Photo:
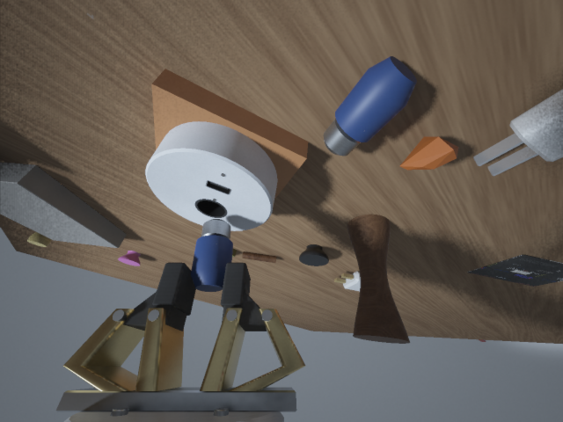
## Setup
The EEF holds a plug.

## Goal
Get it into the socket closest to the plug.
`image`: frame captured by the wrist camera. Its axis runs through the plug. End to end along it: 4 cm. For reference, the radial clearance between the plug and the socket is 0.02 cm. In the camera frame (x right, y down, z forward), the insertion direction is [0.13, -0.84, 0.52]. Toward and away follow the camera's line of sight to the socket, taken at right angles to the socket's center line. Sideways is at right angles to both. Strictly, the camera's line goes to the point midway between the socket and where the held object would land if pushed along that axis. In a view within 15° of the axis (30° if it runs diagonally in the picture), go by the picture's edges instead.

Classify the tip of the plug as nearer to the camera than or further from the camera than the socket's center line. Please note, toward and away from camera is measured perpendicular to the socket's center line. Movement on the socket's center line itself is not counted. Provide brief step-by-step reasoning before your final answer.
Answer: Tip at (217, 223), socket at (211, 209)
Gap along the axis ≈ 6.8 mm
Pushed straight in, it lands at (220, 215)
Its miss has a component of 2.7 px further from the camera
Scale that way ≈ 0.8 px/mm
Offset = 2.7 / 0.8 = 3.4 mm
Final answer: further

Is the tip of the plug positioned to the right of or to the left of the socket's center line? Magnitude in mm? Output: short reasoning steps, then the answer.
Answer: Tip at (217, 223), socket at (211, 209)
Gap along the axis ≈ 6.8 mm
Pushed straight in, it lands at (220, 215)
Its miss has a component of 10.8 px to the right
Scale that way ≈ 1.64 px/mm
Offset = 10.8 / 1.64 = 6.6 mm
Final answer: 6.6 mm right

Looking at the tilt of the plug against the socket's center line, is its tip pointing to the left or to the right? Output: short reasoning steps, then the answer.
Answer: Tip at (217, 223)
30 mm back along its center line: (211, 269)
If it were straight, that would be at (202, 269)
The difference has a component of 8.7 px to the right
At about 1.87 px/mm, that's 8.7 / 1.87 = 4.7 mm
Its rear end leans asin(4.7 / 30) = 9° that way, so its tip points to the left
Final answer: left

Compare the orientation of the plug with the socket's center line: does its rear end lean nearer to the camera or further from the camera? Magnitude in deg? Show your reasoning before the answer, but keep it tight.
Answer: If it were straight, the plug would be seen about 63° from end-on
It's seen about 58° from end-on
Its rear end leans 63 - 58 = 5° nearer to the camera, so its tip points further from the camera
Final answer: 5° nearer
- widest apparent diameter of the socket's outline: 29 px
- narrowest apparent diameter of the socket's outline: 14 px
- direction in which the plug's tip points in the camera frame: [-0.04, -0.84, 0.54]
